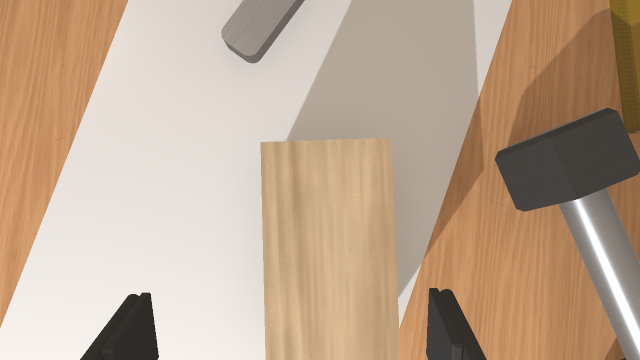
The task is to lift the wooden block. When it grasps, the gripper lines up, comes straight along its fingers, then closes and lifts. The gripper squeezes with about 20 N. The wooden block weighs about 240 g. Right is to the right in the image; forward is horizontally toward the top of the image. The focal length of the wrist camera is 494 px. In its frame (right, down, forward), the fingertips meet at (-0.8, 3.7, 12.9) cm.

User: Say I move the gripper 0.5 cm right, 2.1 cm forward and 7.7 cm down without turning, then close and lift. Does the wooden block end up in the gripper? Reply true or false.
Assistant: false

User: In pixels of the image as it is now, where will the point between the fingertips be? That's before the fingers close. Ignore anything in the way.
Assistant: (316, 231)

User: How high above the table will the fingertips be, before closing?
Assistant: 8.1 cm

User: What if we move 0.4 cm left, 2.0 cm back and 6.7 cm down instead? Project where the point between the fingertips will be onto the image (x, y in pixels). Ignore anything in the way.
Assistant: (292, 335)
